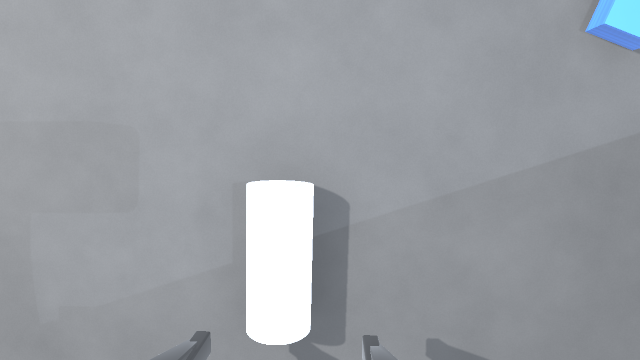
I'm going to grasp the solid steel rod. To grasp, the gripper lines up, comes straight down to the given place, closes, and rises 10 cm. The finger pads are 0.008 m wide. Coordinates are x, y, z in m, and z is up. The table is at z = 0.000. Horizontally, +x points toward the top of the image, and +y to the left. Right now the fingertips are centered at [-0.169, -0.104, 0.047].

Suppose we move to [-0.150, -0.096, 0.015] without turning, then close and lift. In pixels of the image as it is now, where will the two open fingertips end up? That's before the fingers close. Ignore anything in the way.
[216, 275] and [343, 278]

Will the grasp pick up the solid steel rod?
Yes
